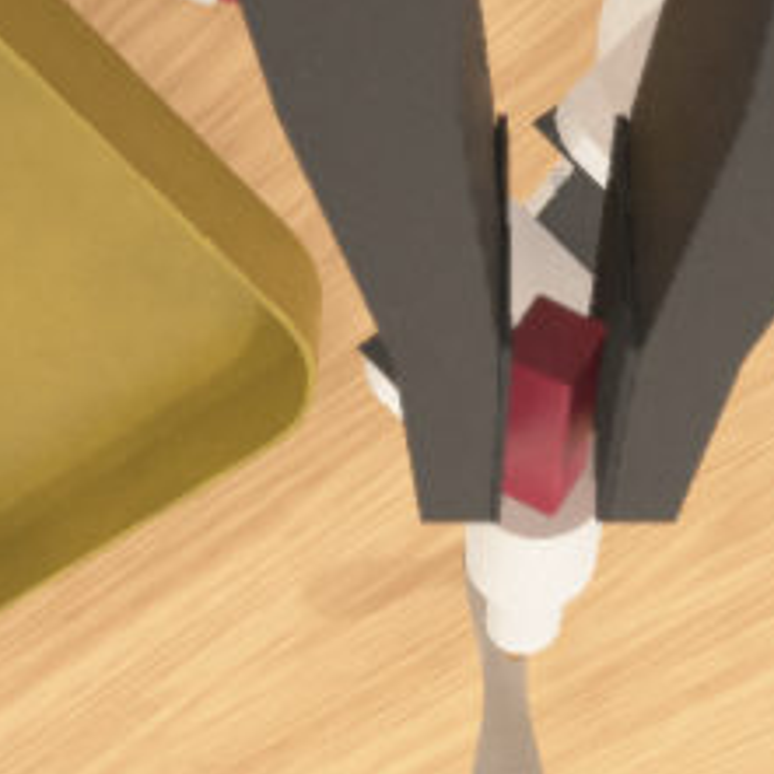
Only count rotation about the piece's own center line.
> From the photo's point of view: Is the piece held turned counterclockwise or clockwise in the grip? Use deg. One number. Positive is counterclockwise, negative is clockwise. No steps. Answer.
-31
